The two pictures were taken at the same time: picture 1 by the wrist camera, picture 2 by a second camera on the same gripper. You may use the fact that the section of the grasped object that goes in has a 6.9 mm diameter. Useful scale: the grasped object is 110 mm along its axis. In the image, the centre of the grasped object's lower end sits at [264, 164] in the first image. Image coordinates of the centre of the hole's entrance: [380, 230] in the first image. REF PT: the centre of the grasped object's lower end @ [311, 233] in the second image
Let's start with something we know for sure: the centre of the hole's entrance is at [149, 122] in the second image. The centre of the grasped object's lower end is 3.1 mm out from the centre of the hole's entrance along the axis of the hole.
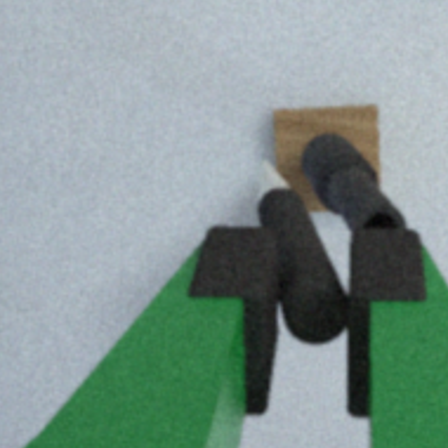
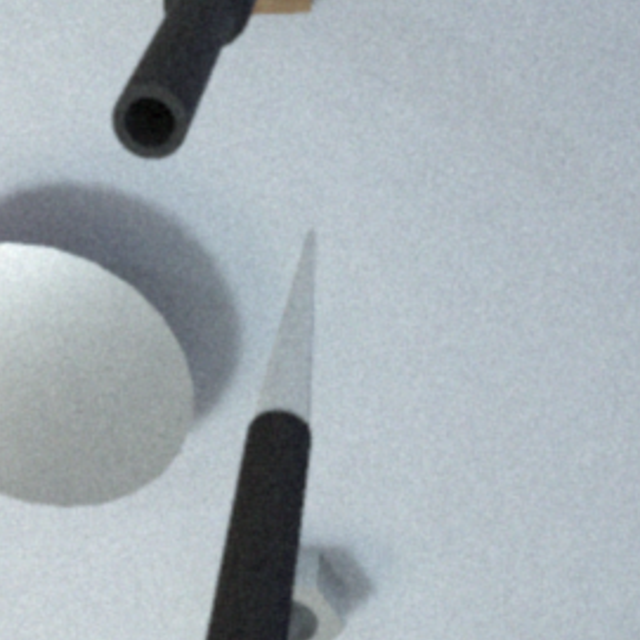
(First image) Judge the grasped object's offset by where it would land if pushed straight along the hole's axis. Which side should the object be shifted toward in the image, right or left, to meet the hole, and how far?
Right, 24 mm

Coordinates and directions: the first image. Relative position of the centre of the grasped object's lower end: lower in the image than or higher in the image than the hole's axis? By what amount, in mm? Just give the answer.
15 mm higher

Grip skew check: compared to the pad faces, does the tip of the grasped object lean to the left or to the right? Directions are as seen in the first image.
Left
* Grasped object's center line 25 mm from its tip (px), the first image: [272, 184]
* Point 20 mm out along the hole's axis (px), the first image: [396, 251]
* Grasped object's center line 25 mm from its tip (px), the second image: [297, 321]
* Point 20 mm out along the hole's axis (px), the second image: [121, 181]
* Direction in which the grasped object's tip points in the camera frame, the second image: [0.16, -0.61, 0.78]
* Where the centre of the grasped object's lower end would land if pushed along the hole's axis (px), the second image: [313, 223]
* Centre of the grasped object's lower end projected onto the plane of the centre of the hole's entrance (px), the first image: [264, 161]
